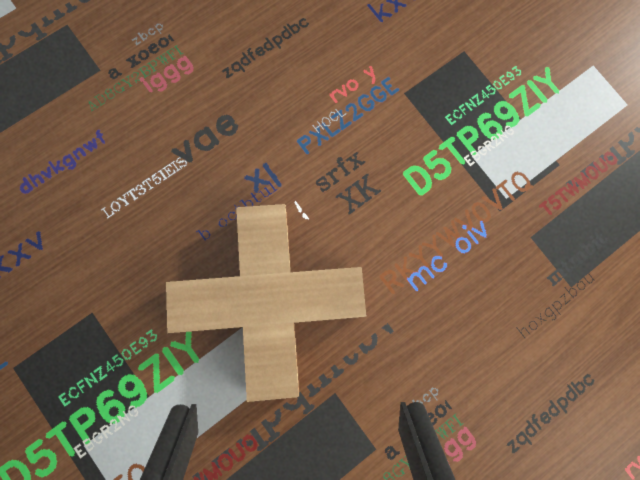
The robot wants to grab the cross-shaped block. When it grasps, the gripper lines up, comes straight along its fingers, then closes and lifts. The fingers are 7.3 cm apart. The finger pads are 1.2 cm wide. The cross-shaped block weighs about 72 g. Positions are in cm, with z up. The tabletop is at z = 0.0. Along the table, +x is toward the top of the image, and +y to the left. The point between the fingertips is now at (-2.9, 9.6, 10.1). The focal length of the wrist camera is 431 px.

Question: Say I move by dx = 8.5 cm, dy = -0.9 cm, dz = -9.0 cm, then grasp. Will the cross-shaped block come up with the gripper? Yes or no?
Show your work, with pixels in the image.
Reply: Open fingertips: (255, 229) and (376, 230)
Their height above the table: 1.1 cm
Way in: a finger hits the cross-shaped block at (251, 245).
Answer: No
